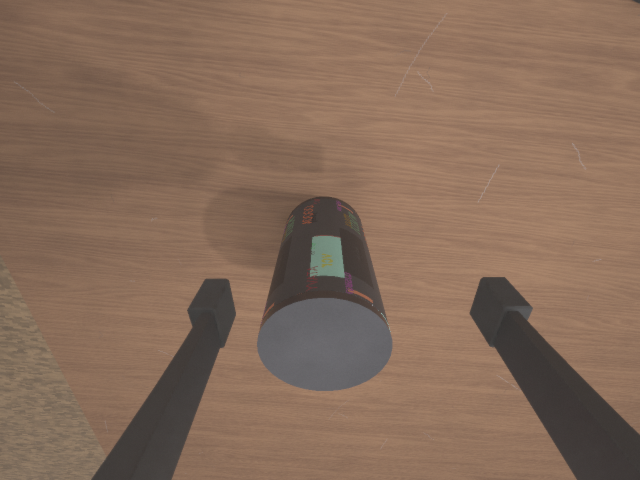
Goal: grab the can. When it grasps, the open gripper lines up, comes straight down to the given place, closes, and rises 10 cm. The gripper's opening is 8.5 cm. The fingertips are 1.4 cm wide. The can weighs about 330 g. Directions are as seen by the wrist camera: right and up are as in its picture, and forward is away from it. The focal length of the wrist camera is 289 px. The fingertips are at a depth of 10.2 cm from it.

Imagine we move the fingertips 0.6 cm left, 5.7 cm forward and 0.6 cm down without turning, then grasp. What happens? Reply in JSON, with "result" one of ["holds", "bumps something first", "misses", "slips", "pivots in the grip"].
{"result": "holds"}

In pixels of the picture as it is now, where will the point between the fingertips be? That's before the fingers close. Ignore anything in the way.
(329, 286)

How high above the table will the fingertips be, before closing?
9.2 cm
